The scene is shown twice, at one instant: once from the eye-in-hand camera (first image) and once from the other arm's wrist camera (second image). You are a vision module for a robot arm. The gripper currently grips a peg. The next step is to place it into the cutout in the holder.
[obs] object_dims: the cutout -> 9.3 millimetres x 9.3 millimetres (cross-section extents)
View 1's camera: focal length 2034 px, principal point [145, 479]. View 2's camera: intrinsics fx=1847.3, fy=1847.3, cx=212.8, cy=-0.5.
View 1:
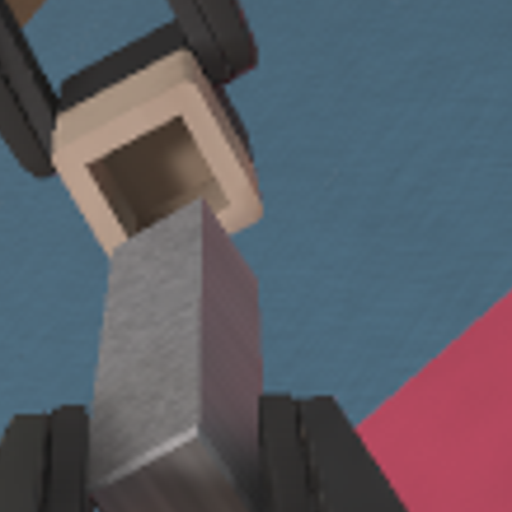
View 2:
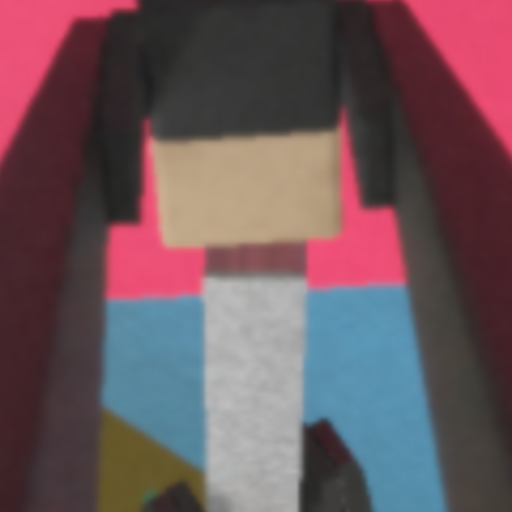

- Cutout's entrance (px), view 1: [158, 185]
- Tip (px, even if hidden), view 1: [185, 262]
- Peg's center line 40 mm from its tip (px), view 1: [177, 483]
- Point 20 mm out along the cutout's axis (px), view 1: [163, 263]
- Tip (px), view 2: [255, 236]
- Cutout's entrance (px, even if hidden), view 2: [248, 177]
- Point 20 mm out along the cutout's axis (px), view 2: [259, 337]
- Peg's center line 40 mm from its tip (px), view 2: [253, 510]
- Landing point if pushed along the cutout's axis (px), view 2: [249, 143]
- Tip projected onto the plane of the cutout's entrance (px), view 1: [181, 219]
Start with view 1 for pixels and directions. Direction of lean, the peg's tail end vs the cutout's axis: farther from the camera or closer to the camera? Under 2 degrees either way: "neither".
neither
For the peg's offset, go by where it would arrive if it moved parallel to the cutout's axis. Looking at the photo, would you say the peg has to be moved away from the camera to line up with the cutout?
No
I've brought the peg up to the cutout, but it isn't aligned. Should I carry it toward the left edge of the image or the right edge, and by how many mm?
The left edge, 2 mm
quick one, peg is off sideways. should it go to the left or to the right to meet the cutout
to the left
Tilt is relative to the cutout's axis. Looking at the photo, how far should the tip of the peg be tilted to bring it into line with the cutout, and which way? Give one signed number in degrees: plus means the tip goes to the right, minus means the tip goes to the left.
-3°
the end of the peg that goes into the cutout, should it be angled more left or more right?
left
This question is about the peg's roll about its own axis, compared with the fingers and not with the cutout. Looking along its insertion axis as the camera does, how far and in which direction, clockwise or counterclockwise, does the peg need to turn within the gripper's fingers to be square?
It needs to turn 29° clockwise in the fingers.
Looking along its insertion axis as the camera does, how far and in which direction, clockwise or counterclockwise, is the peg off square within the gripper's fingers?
It's 29° counterclockwise off square in the fingers.
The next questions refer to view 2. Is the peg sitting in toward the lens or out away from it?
out
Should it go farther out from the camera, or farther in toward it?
Farther in toward the camera, 4 mm.
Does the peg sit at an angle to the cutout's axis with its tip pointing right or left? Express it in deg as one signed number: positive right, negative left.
3
